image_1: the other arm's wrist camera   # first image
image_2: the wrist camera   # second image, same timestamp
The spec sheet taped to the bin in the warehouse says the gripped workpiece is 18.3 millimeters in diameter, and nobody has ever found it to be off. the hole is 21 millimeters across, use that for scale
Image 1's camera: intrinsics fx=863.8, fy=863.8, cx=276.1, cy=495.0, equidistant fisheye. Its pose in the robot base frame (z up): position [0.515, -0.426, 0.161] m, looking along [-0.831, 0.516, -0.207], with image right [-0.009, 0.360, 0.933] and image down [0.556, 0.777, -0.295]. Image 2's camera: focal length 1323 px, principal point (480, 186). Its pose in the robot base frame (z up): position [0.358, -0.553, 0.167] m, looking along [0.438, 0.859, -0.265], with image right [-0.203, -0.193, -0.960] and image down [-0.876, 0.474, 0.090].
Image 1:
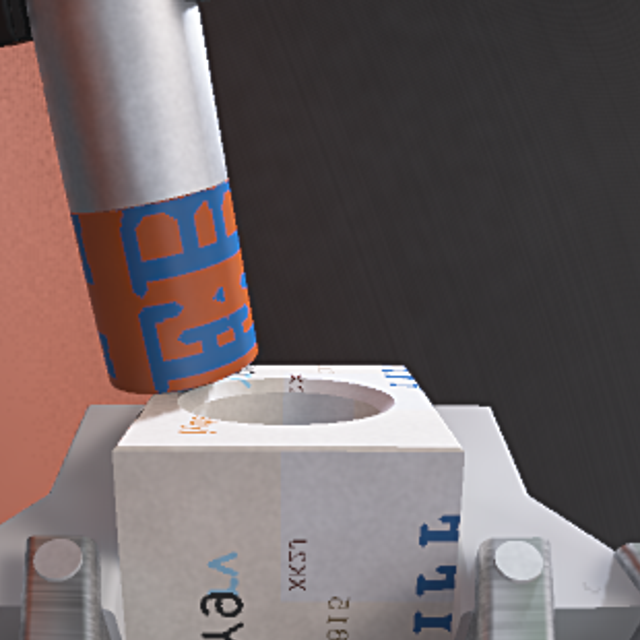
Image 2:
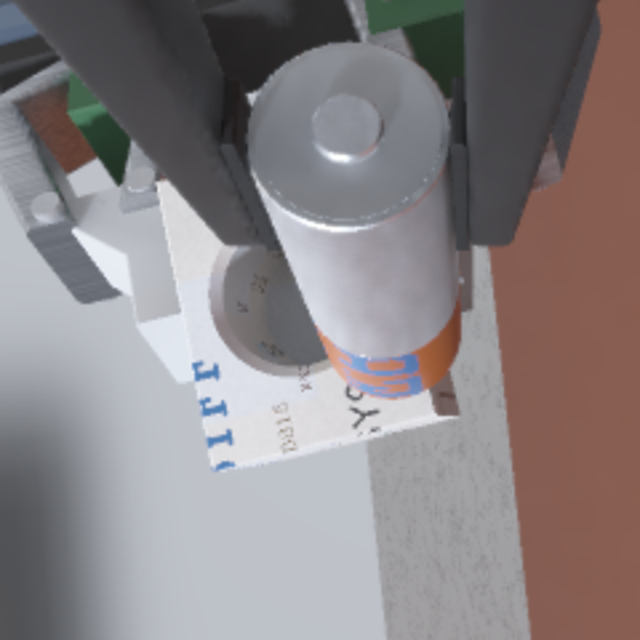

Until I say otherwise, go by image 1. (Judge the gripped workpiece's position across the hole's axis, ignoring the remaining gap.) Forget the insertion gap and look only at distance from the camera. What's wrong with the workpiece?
Too far from the camera.
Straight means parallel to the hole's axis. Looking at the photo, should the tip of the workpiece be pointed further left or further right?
It should be pointed further left.
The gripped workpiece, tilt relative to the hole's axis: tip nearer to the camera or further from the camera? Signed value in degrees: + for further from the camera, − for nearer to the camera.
+10
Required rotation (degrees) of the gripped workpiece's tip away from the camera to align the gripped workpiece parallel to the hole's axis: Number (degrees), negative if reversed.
-10
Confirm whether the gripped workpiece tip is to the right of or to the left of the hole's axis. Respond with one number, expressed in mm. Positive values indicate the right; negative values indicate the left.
-11.8
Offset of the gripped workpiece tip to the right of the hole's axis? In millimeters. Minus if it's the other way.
-11.8
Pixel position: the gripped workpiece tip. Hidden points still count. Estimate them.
(183, 365)
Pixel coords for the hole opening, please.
(286, 398)
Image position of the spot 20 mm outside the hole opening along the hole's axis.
(286, 216)
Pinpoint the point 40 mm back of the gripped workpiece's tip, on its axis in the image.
(117, 34)
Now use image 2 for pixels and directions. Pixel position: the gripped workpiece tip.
(393, 332)
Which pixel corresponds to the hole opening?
(293, 289)
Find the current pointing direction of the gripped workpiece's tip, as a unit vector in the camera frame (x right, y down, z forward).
[0.00, 0.37, 0.93]
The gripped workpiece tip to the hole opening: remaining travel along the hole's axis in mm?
2.1 mm
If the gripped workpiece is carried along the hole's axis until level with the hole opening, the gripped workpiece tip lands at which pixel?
(395, 333)
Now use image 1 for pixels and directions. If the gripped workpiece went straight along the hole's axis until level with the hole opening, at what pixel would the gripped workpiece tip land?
(184, 382)
